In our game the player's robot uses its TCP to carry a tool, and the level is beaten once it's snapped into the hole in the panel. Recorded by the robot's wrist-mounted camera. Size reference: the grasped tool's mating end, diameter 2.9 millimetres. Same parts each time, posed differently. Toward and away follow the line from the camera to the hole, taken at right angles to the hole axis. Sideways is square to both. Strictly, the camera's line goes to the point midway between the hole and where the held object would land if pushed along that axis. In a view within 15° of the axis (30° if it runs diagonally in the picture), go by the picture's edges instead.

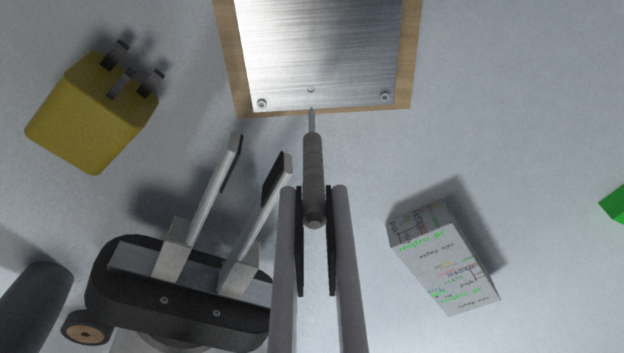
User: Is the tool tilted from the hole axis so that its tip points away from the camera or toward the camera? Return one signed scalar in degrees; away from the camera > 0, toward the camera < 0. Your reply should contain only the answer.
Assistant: 0
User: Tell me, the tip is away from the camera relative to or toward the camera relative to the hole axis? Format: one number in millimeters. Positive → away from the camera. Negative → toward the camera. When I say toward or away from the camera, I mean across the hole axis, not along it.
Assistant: 0.0
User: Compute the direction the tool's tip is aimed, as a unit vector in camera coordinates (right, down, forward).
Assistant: [-0.01, -0.63, 0.78]

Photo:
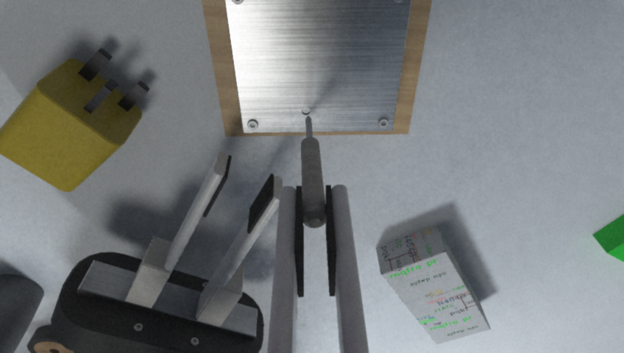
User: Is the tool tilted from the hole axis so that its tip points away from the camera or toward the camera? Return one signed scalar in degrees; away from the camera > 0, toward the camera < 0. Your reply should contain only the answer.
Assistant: 3
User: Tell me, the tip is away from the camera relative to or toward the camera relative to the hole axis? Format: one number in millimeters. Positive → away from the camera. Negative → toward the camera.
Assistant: 1.5
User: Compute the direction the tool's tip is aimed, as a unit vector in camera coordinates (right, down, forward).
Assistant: [-0.04, -0.58, 0.82]

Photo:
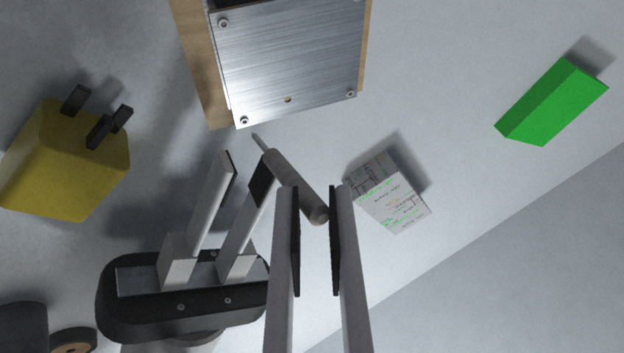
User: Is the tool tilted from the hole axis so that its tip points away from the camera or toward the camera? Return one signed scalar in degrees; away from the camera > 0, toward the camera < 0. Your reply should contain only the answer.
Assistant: 18
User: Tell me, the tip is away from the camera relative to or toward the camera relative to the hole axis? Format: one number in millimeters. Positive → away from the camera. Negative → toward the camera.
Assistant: -16.6
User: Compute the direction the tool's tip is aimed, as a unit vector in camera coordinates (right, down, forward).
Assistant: [-0.42, -0.45, 0.79]

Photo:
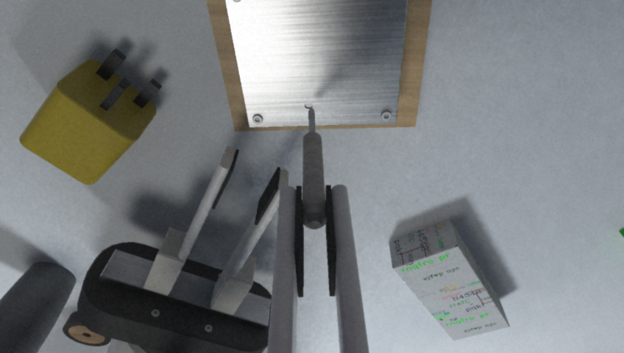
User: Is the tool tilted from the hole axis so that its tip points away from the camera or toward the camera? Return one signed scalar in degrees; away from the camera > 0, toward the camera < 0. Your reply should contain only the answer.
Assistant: 0
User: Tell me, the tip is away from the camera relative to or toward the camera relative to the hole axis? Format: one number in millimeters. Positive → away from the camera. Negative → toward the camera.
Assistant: -2.5
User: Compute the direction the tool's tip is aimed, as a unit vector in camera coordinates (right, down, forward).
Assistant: [-0.01, -0.63, 0.78]

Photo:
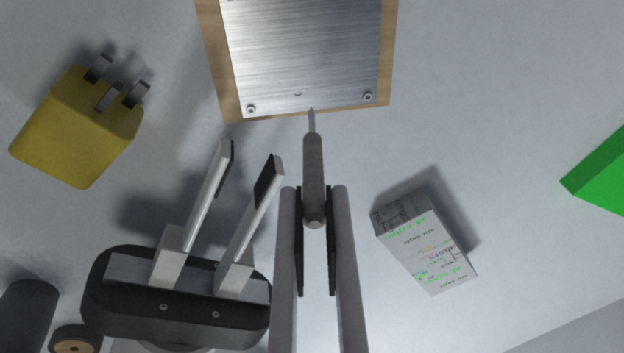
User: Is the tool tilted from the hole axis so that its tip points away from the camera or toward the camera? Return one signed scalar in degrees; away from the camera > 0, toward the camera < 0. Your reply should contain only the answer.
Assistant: 2
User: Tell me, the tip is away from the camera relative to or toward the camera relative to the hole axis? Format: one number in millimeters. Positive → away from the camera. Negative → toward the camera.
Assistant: -5.1
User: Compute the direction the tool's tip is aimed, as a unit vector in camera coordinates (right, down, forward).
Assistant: [-0.01, -0.63, 0.78]

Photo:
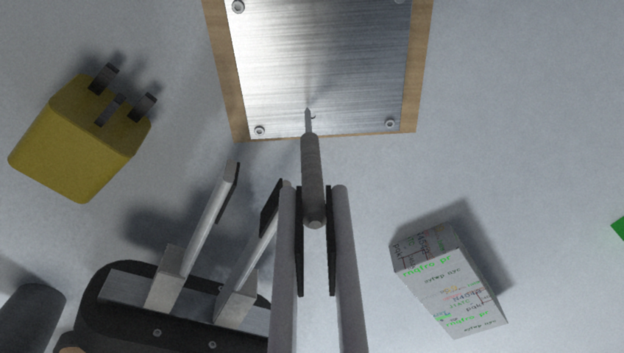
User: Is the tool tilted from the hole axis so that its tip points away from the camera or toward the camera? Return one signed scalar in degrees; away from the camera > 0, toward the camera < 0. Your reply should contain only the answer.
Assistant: 0
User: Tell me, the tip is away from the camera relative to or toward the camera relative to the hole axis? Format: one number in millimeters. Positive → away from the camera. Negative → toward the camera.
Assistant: -4.9
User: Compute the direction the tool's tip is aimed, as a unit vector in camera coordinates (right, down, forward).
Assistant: [-0.04, -0.63, 0.78]

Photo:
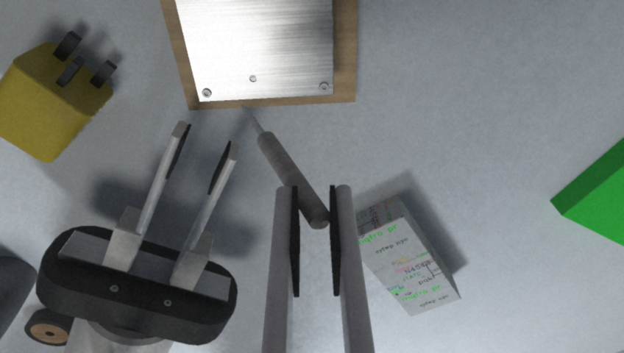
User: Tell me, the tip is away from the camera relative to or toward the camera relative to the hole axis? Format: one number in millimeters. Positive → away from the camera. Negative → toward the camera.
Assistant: -3.2
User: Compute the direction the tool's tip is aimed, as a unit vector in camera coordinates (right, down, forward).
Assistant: [-0.46, -0.62, 0.64]

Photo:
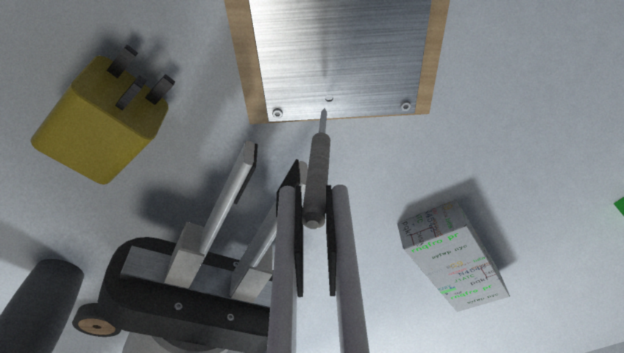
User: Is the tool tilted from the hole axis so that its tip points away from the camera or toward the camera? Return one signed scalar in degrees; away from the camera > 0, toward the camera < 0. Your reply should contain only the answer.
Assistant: 5
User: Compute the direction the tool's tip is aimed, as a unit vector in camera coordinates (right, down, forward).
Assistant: [0.07, -0.62, 0.78]
